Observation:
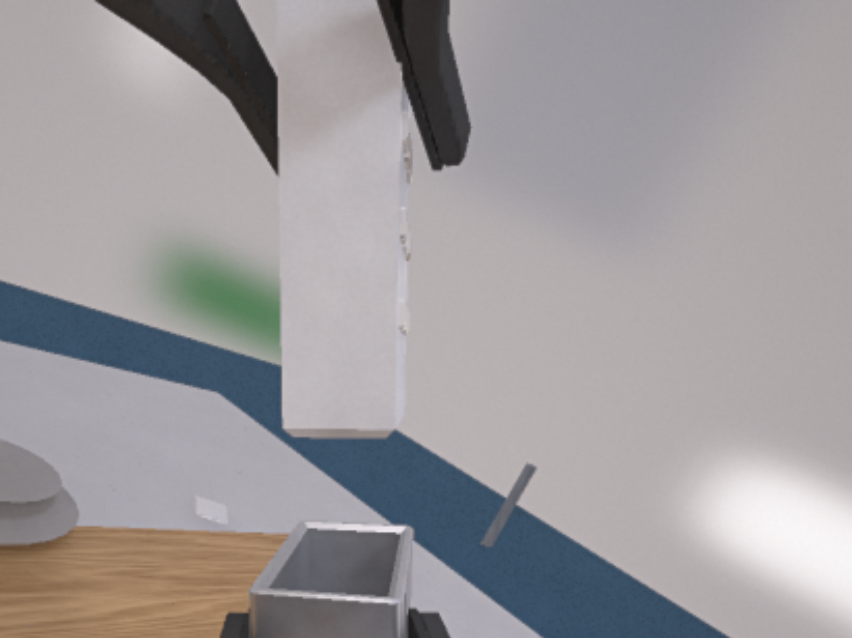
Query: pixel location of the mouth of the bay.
[341, 553]
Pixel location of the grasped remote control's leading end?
[351, 429]
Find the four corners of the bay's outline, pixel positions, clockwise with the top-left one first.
[308, 523], [401, 528], [387, 594], [265, 585]
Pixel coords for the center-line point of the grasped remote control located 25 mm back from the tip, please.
[352, 266]
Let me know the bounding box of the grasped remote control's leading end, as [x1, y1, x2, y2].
[294, 422, 396, 438]
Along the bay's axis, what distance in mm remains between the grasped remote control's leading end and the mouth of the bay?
21.7 mm
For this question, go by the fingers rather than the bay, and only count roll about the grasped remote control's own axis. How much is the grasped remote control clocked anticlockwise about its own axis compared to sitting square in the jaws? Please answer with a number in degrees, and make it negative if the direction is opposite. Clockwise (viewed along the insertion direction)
16.4
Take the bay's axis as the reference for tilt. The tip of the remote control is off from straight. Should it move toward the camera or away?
away
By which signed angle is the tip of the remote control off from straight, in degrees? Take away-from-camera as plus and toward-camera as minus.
-3.3°
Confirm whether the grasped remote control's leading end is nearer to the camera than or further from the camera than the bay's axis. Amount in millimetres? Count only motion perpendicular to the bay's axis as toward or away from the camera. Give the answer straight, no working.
Nearer, 1.7 mm
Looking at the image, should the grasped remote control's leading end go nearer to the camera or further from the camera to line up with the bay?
Further
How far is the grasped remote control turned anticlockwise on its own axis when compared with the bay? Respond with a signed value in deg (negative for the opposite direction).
0.5
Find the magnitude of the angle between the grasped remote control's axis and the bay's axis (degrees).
3.3 deg
